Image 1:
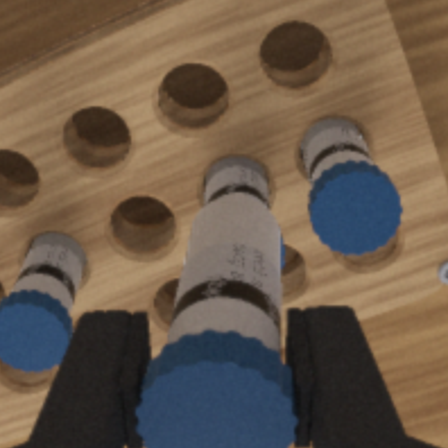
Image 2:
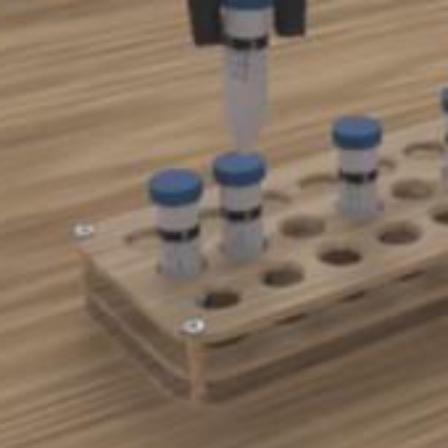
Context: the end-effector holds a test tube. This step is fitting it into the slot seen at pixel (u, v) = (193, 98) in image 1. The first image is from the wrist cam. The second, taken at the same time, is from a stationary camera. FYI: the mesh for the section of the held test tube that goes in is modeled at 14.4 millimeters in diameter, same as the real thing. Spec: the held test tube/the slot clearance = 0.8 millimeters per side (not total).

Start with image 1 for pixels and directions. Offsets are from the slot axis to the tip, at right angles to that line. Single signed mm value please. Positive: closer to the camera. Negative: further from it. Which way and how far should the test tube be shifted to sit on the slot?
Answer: 6
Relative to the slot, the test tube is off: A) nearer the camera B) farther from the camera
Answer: B
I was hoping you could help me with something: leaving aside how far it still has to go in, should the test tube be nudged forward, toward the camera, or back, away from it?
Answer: forward
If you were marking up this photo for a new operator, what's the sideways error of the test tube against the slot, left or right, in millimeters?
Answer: Right, 9 mm
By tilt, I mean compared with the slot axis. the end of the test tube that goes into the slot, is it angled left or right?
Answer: right
